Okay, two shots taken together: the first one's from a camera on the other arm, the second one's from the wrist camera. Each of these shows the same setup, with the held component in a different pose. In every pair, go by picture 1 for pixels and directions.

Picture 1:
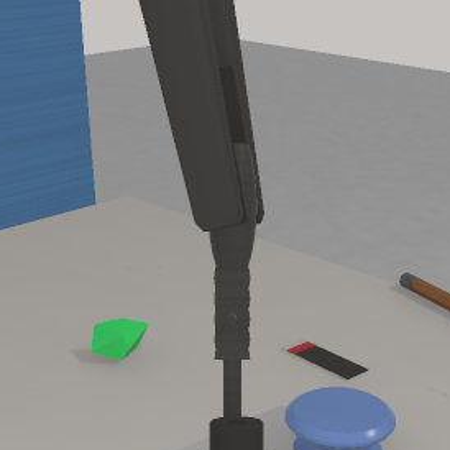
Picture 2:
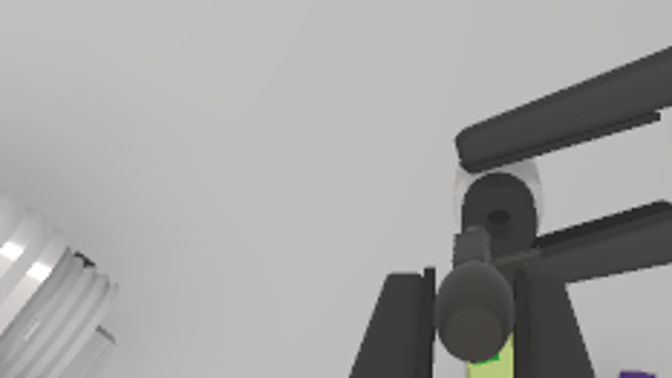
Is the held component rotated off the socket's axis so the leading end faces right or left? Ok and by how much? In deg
0°
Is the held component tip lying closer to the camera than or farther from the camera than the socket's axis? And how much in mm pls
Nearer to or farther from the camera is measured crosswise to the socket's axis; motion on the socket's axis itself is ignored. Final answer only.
4.0 mm farther
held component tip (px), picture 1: (232, 416)
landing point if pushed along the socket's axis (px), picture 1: (232, 417)

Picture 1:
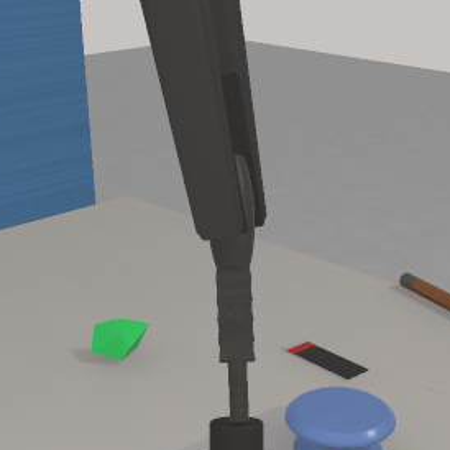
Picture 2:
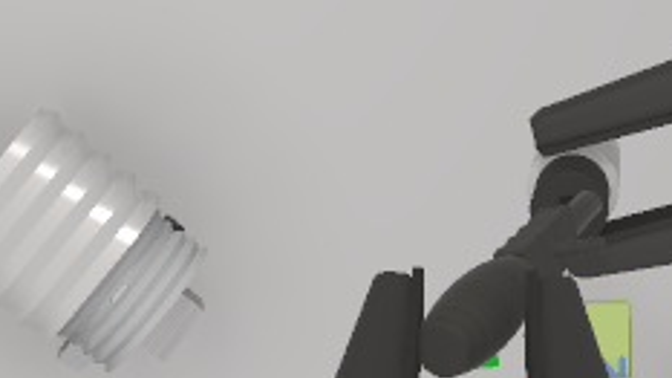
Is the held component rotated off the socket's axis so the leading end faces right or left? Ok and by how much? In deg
2° right
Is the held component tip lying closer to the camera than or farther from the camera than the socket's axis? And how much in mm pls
3.3 mm closer
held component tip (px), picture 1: (239, 421)
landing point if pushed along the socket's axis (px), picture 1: (239, 424)
